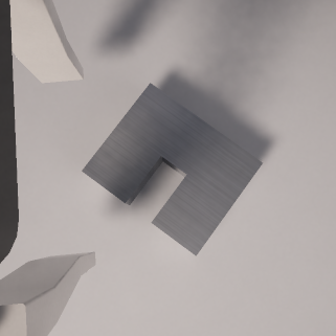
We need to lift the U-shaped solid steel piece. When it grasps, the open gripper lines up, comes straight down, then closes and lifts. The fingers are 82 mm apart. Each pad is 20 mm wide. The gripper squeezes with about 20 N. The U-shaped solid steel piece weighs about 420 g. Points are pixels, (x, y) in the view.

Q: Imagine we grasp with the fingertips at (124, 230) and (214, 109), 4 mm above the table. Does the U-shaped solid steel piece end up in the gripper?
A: Yes.
